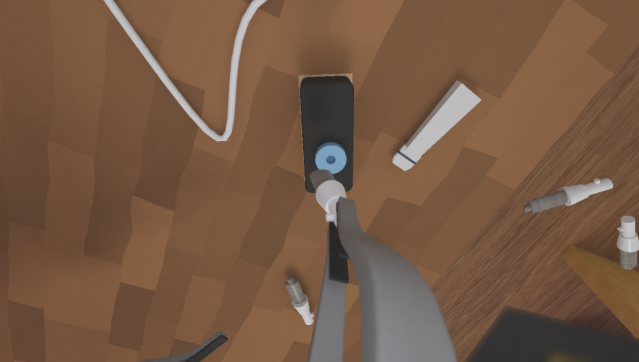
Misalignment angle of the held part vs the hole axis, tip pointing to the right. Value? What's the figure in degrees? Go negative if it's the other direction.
-9
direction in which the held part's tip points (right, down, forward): [-0.18, -0.38, 0.91]
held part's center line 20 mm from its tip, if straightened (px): (320, 187)
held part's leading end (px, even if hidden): (319, 172)
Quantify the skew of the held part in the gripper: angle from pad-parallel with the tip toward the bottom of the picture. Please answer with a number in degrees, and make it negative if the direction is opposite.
7
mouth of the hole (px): (330, 160)
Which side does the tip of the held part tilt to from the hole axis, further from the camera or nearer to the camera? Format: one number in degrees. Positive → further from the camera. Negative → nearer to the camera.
3
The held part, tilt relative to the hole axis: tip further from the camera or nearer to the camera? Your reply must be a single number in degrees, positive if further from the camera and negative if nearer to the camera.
3
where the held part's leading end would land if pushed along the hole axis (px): (318, 161)
